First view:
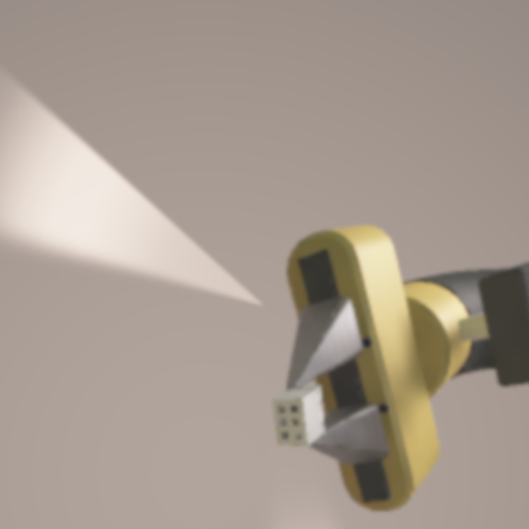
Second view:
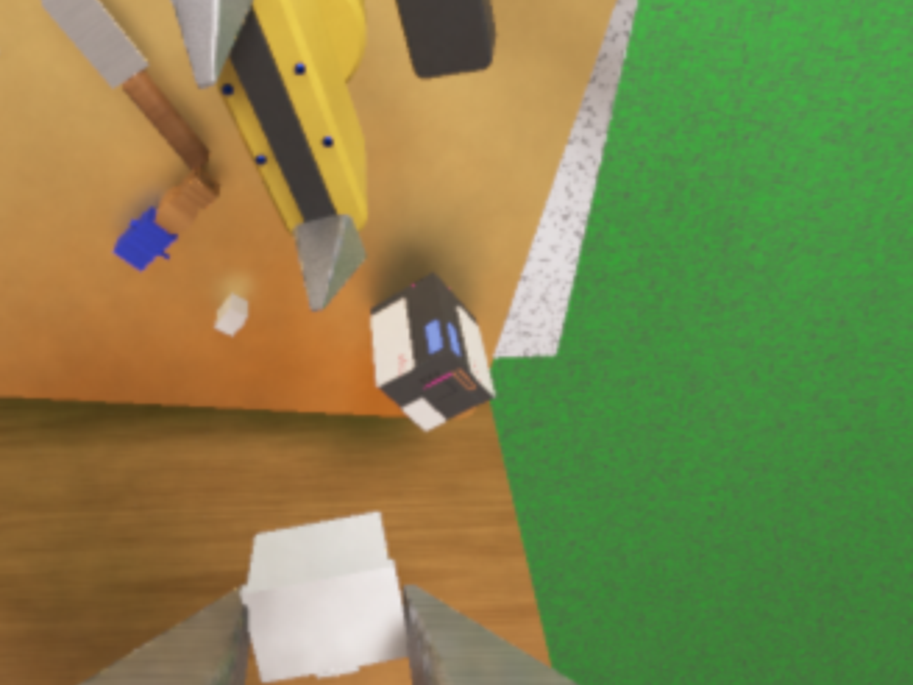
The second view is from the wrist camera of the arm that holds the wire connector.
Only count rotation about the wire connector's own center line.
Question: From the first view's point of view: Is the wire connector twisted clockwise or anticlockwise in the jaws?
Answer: Clockwise

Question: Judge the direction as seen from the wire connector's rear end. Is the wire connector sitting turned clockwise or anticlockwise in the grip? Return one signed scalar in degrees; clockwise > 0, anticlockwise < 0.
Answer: -11

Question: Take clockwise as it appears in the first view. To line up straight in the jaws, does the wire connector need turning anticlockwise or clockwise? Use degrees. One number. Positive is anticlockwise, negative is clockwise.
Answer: 11
